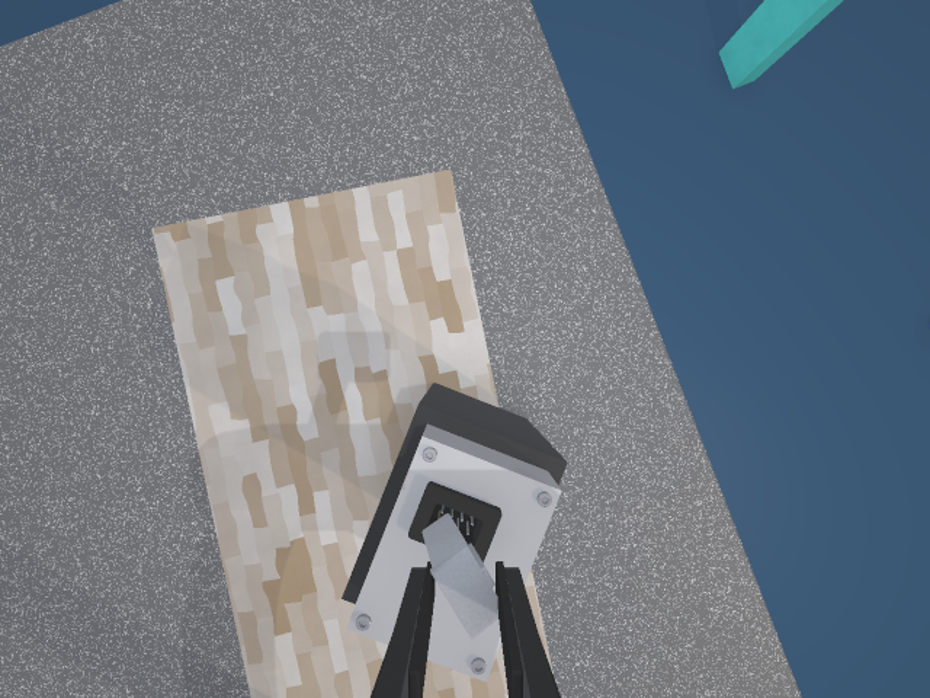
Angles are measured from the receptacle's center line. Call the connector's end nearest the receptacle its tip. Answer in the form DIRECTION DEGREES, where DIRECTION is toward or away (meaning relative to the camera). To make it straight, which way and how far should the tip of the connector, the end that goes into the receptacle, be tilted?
toward 6

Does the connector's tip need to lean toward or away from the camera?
It needs to lean toward the camera.

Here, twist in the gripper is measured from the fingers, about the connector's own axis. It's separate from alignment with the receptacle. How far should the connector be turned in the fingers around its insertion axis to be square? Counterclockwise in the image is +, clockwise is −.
-31°

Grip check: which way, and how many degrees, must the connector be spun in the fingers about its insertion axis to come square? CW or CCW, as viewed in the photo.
CW 31°

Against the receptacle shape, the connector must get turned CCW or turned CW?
CCW

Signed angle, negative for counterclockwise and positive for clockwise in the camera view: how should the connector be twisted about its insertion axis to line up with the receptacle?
-38°

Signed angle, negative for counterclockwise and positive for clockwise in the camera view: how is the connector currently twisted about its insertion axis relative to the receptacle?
38°

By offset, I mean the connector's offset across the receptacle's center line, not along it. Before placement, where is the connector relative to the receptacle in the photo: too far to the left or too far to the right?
It's too far to the left.

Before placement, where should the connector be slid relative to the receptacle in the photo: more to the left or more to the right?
It should be slid more to the right.

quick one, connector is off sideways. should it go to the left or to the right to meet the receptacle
to the right

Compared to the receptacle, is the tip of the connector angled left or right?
Left.

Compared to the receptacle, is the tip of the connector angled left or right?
Left.

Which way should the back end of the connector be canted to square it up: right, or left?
It should be canted left.
